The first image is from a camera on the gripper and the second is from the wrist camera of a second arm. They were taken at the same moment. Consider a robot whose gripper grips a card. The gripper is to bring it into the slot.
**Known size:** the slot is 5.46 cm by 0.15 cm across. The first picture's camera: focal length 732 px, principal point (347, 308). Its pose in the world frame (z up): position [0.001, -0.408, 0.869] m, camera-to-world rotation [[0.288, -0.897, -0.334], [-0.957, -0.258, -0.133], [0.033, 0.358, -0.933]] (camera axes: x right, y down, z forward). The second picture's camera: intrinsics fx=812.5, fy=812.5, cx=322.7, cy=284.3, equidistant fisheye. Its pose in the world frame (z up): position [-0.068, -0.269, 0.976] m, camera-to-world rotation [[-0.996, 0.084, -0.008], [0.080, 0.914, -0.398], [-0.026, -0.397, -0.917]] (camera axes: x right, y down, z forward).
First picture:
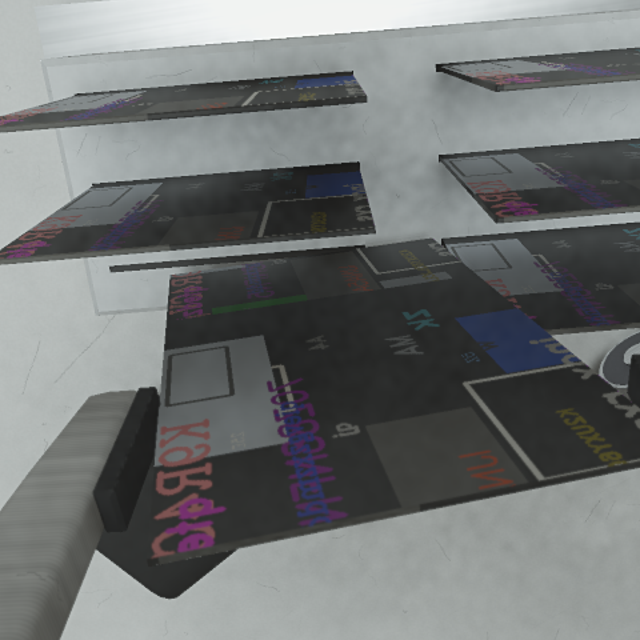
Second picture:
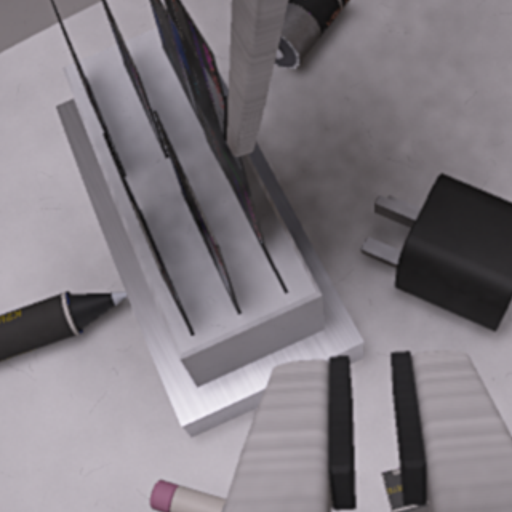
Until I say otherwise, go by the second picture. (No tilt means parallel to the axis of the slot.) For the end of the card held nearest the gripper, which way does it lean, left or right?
left
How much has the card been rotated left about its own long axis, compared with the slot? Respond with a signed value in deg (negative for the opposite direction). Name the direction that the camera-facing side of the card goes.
-0.5
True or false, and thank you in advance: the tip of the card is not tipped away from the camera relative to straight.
True
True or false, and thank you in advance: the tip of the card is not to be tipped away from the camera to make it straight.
False
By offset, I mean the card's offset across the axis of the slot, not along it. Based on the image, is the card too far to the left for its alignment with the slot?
Yes
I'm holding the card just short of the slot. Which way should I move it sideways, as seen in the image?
Right.
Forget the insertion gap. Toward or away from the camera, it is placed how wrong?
Too far away from the camera
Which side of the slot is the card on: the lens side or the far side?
the far side
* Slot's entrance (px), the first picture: (237, 258)
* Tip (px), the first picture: (305, 257)
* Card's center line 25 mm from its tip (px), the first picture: (326, 297)
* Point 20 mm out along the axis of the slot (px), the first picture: (226, 290)
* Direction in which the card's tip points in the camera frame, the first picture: [-0.20, -0.34, 0.92]
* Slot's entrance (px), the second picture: (255, 230)
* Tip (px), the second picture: (234, 190)
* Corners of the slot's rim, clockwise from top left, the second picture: (225, 174), (228, 172), (287, 290), (283, 292)
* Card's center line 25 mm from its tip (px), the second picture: (220, 143)
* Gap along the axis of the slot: 6.8 mm
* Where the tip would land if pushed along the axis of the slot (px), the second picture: (236, 199)
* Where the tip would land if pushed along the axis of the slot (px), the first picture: (305, 248)
